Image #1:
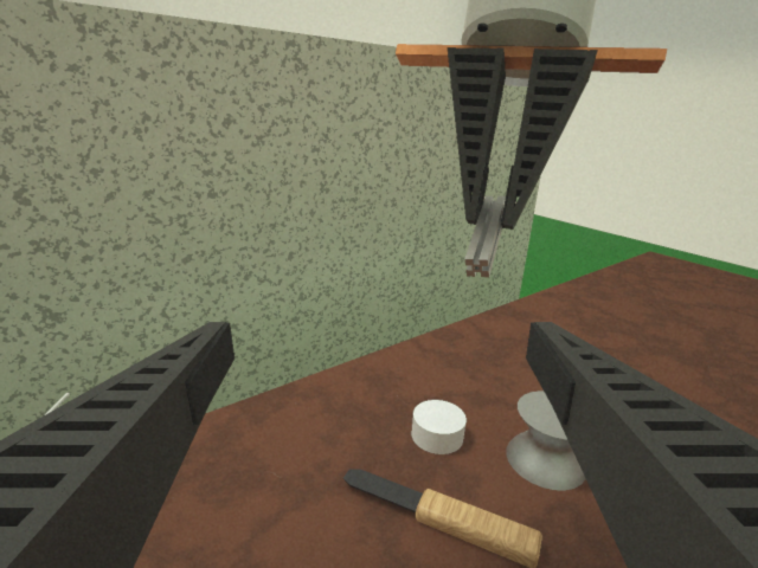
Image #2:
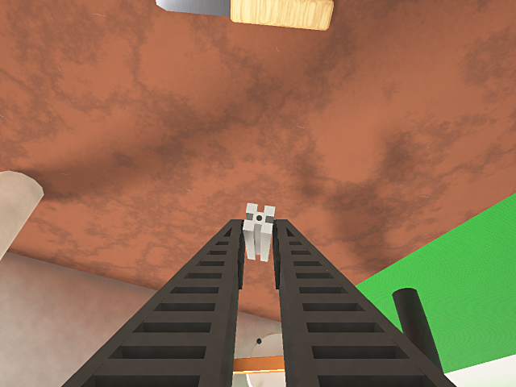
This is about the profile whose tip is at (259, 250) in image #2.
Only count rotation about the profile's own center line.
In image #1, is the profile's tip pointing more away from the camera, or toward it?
toward
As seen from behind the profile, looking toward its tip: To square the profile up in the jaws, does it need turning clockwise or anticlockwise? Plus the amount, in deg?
anticlockwise, 9°
